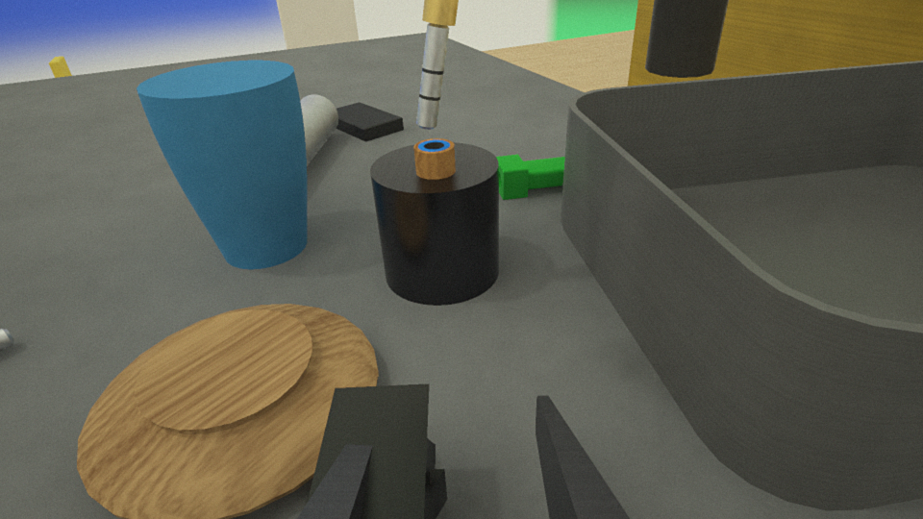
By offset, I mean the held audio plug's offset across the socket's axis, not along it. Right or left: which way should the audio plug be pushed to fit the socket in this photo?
It should be pushed to the right.

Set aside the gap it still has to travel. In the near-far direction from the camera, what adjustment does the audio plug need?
Move it farther from the camera.

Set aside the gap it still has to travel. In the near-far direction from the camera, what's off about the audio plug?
It's too near the camera.

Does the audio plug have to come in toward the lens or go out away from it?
out

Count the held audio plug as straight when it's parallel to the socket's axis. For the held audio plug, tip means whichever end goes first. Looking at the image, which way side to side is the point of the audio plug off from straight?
Left

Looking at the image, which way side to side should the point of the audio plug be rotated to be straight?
Right

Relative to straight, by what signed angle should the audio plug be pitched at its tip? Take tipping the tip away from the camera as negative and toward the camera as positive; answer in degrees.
-3°

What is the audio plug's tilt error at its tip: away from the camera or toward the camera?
The tip is off by 3° toward the camera.

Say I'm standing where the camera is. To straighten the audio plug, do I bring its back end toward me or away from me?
Toward
